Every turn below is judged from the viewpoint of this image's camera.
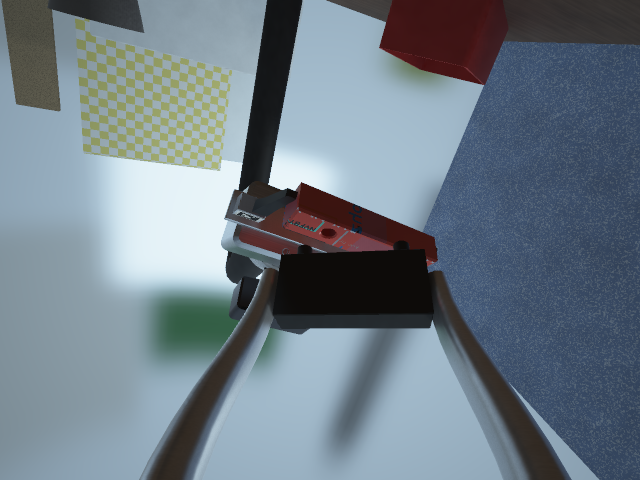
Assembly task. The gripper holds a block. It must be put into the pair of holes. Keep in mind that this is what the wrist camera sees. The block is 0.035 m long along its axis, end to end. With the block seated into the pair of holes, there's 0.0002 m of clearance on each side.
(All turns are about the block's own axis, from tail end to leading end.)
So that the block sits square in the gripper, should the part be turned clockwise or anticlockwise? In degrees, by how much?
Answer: 5 degrees clockwise
